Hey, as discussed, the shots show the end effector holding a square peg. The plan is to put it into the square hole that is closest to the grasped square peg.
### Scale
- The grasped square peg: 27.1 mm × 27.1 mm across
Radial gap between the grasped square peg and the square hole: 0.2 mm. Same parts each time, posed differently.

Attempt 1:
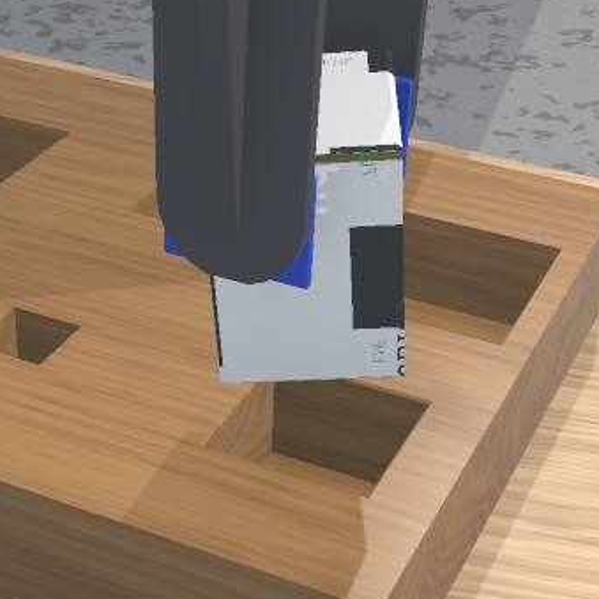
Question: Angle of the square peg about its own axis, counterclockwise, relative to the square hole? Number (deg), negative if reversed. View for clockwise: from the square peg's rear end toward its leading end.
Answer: 24.0
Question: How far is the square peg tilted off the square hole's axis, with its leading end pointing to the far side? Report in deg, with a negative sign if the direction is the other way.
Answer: 6.3
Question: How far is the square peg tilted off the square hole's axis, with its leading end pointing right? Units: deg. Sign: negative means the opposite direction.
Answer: 5.2
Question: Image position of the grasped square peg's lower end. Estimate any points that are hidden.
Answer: (311, 326)

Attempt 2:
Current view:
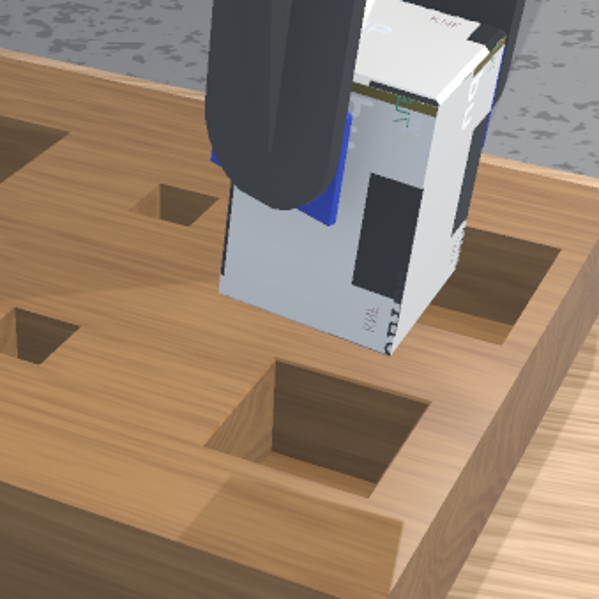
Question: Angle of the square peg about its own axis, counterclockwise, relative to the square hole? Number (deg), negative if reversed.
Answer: -0.9
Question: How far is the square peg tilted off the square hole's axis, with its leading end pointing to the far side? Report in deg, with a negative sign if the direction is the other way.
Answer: 2.8
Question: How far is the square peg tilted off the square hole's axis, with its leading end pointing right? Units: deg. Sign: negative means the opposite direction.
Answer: -4.5
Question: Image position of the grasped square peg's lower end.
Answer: (339, 284)

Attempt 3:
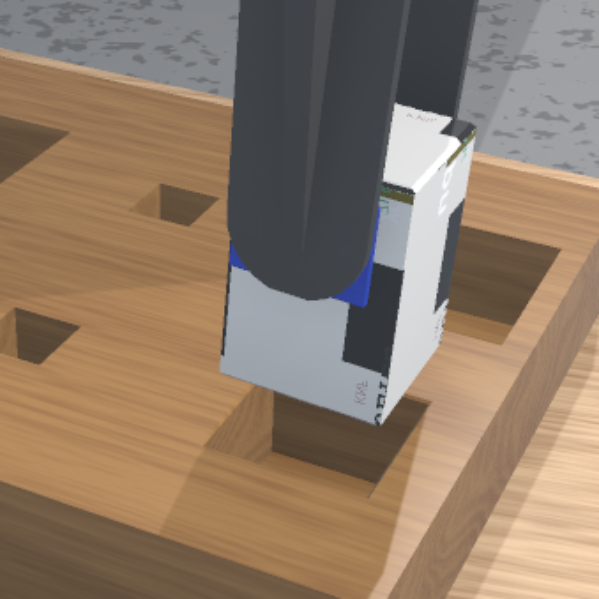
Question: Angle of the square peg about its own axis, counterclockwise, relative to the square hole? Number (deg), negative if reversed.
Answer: -0.3
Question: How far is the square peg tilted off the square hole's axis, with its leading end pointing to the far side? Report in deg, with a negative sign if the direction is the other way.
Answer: -0.5
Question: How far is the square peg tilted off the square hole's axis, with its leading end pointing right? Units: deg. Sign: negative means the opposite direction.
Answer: -2.7
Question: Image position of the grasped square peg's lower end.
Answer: (332, 361)

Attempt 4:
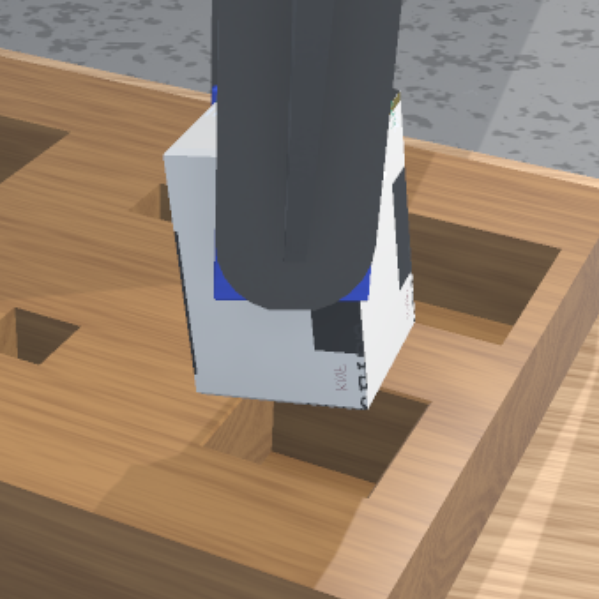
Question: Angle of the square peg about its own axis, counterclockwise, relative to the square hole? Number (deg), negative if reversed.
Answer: 5.4
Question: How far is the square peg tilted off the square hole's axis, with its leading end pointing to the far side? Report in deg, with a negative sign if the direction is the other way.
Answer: -3.7
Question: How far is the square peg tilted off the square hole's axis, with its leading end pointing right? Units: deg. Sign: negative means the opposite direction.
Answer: 8.0
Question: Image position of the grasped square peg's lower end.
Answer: (309, 360)

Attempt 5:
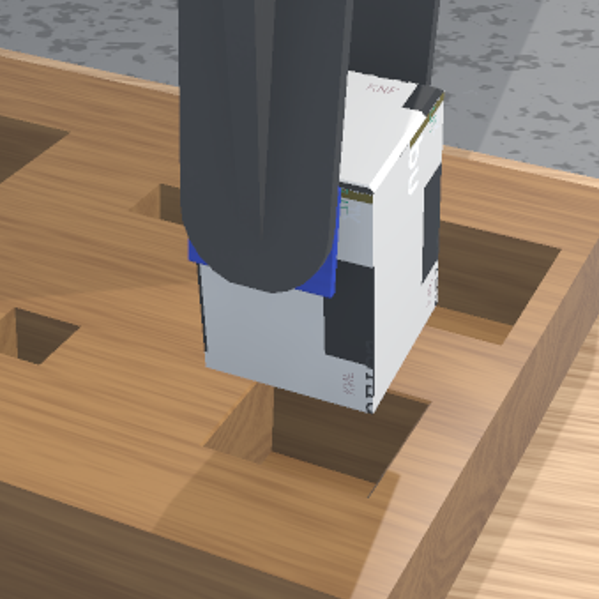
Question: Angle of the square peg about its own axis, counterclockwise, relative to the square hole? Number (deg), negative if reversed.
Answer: 0.0
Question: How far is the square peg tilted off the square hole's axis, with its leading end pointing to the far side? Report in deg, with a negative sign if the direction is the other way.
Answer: 8.2
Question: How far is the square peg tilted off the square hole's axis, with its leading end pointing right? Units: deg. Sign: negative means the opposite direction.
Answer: 3.9
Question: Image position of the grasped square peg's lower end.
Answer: (323, 338)

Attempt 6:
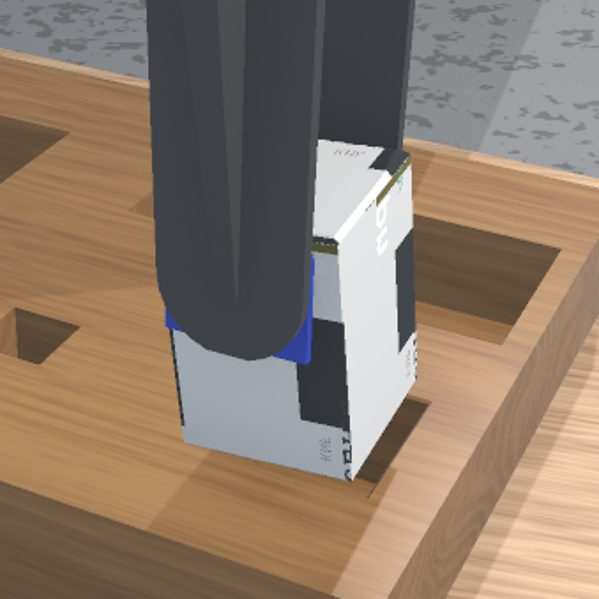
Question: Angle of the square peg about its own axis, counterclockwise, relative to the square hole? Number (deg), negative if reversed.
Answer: 0.0
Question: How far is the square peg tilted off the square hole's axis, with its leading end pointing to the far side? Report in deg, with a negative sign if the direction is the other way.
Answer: 1.1
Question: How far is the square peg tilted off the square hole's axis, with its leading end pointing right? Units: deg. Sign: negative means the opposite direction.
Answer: 6.2
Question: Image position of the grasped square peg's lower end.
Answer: (302, 413)

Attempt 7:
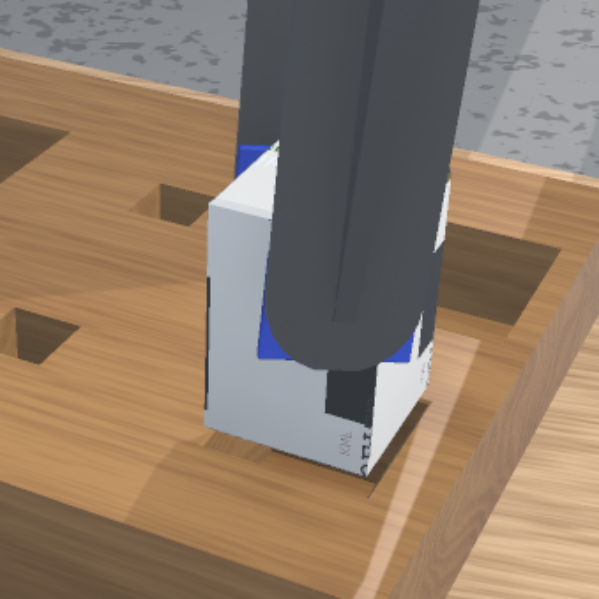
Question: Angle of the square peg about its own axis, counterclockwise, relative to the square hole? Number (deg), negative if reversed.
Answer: 0.0
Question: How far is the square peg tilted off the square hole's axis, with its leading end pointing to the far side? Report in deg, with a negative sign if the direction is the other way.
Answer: -0.1
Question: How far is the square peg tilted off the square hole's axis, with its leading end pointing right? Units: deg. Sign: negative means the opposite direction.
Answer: -0.1
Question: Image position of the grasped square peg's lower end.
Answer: (318, 409)
